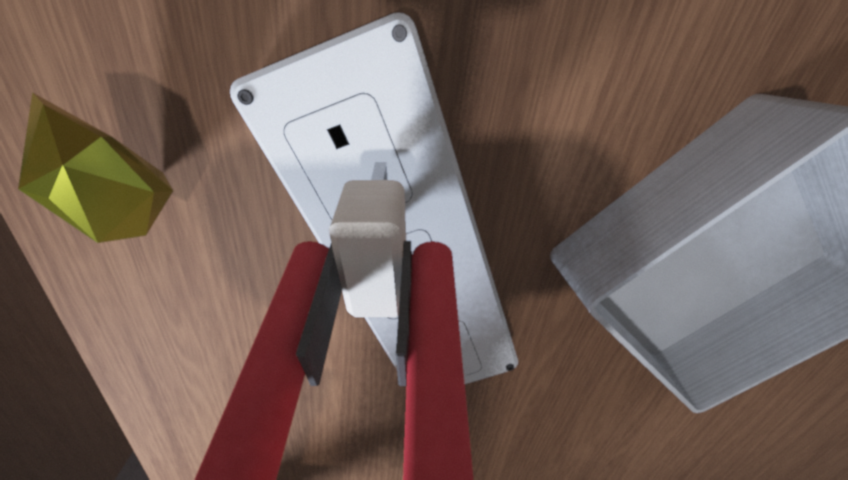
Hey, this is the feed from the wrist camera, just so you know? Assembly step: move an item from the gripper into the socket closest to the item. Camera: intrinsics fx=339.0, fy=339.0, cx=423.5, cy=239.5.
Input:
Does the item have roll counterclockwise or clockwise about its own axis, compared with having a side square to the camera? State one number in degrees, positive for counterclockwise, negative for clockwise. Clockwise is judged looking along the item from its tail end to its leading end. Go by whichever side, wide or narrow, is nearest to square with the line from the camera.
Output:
12.1

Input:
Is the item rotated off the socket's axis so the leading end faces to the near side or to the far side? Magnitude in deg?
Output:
Near side, 11.1 deg

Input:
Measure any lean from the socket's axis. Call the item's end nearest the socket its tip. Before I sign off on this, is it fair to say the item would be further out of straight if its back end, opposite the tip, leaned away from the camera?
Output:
Yes

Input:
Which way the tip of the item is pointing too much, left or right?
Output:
It points too much to the right.

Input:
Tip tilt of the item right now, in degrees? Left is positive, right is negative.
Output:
-2.4°

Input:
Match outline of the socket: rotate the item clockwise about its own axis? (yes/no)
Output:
No

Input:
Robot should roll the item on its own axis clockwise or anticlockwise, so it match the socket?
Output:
anticlockwise

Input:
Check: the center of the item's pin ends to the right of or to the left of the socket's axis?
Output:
Right

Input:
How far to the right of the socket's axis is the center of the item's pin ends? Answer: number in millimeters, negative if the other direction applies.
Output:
13

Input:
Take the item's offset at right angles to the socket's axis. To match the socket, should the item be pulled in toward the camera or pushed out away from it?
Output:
Pulled in

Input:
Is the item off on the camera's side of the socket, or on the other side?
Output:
the other side
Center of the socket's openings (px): (351,165)
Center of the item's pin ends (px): (383,195)
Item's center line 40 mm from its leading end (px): (371,271)
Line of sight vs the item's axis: 33.8 deg
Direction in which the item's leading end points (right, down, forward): [0.00, -0.65, 0.76]
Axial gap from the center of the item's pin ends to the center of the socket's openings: 4 mm
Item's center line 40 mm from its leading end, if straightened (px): (381,252)
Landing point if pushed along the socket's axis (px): (384,191)
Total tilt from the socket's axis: 11.4 deg
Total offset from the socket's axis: 16 mm
